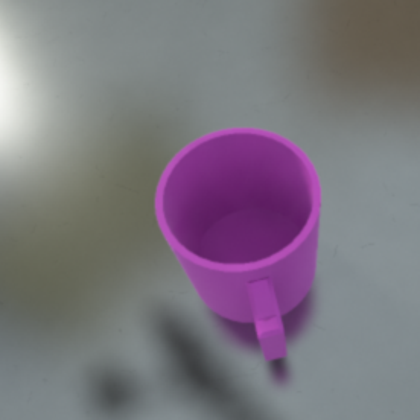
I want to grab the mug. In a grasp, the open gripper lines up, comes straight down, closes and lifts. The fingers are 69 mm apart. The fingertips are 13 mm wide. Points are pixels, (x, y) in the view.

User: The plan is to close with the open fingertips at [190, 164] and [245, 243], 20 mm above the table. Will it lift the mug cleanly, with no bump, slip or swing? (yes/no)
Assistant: yes
